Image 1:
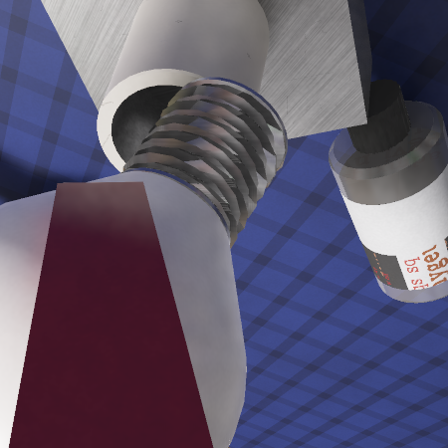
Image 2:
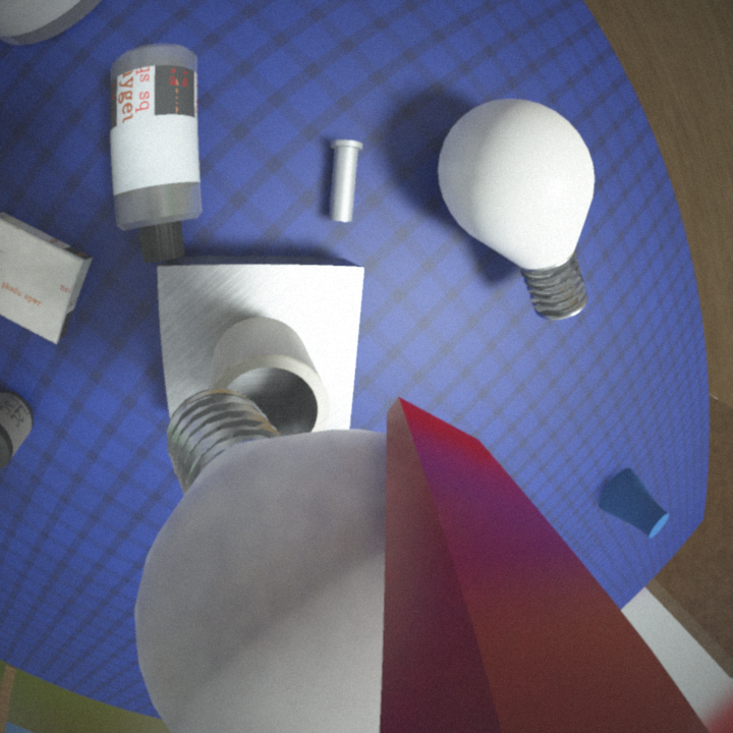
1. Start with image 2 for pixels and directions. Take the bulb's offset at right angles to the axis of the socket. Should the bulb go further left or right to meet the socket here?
right
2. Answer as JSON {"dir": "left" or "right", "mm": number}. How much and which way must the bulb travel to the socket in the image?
{"dir": "right", "mm": 14.5}
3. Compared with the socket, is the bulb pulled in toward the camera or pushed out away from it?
Pushed out
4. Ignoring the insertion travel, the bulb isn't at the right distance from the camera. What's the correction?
Bring it closer to the camera.
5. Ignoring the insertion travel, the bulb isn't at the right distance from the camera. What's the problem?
It's too far from the camera.
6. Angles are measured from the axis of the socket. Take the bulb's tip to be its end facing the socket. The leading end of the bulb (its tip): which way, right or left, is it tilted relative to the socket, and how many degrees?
Left, 19°
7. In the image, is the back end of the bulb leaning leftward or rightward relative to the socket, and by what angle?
Rightward, 19°
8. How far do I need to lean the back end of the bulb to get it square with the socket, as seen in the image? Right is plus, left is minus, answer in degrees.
-19°
